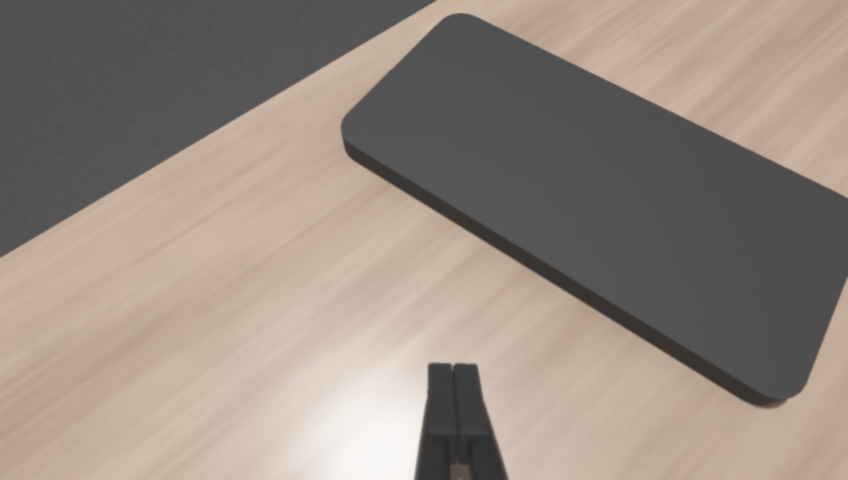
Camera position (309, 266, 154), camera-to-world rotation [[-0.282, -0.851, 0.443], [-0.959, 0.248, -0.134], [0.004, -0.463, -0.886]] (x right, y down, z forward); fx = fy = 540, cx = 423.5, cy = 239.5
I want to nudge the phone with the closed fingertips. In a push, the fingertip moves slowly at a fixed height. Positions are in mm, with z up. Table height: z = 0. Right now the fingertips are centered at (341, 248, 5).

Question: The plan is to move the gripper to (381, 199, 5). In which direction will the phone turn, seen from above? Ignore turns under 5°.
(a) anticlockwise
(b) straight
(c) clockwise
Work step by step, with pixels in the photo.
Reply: The push goes from (452, 376) to (559, 213).
In the photo, it goes mostly up.
The center of mass is at (586, 177).
The push's line passes through the center of mass.
Pushing up, through the center of mass, slides it with almost no turn.
Answer: b
